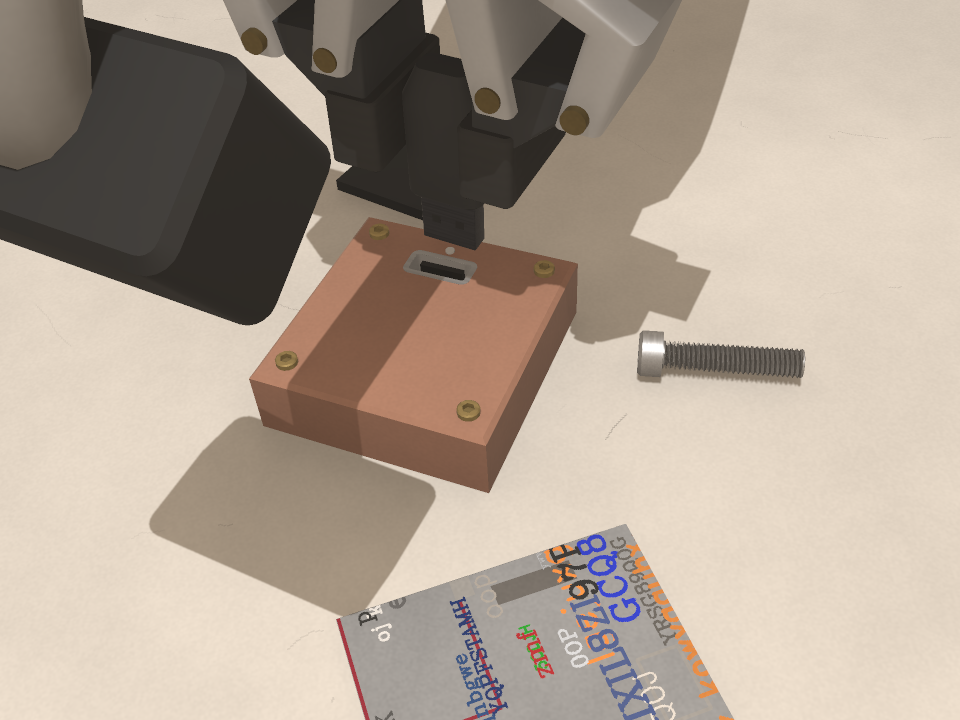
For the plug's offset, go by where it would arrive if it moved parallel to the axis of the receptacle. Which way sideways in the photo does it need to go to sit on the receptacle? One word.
left

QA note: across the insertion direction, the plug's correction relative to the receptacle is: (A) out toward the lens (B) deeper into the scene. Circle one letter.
A

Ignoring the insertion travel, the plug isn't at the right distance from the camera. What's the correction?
Bring it closer to the camera.

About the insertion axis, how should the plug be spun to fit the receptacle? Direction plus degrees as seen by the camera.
CCW 4°

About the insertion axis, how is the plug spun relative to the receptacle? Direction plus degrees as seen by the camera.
CW 4°

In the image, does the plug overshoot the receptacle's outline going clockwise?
Yes.
